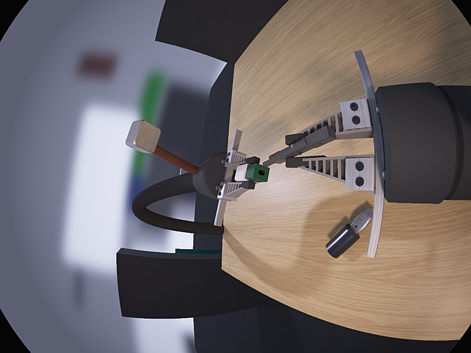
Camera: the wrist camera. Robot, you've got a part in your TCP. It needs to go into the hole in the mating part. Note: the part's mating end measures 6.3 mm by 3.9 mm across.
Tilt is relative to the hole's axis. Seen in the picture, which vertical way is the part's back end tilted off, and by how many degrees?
Up, 9°
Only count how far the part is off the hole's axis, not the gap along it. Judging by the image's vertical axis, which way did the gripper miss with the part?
Up
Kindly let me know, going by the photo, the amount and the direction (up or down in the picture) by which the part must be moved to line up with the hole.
Down, 6.5 mm
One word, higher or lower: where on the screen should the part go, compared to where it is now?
lower
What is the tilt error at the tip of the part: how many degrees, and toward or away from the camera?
3° toward the camera
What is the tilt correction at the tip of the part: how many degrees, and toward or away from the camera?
3° away from the camera
